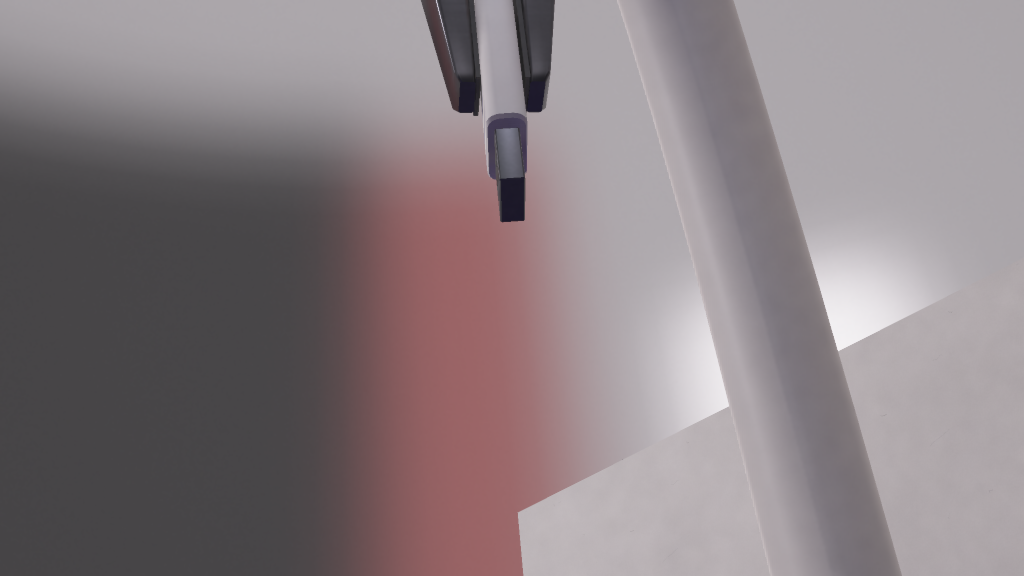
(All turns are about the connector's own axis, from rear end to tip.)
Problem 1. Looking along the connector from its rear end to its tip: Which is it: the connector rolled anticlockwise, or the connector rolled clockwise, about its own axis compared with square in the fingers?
clockwise
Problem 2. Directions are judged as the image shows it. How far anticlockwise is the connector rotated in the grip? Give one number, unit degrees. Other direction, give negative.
5
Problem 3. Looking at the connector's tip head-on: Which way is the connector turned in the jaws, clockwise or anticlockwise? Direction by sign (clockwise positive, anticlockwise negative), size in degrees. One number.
-5
